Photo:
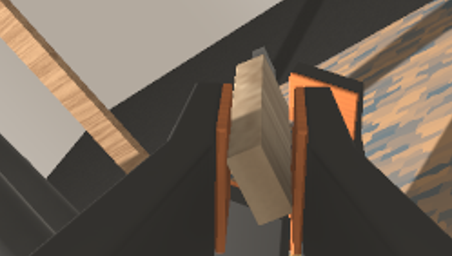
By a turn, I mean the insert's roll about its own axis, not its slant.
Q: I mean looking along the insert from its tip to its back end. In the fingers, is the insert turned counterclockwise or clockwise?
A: clockwise

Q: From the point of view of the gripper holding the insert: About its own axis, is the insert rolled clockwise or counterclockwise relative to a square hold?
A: counterclockwise

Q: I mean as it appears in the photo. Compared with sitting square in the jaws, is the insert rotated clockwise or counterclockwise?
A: counterclockwise

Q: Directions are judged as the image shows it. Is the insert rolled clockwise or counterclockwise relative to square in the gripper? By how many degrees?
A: counterclockwise, 26.0°
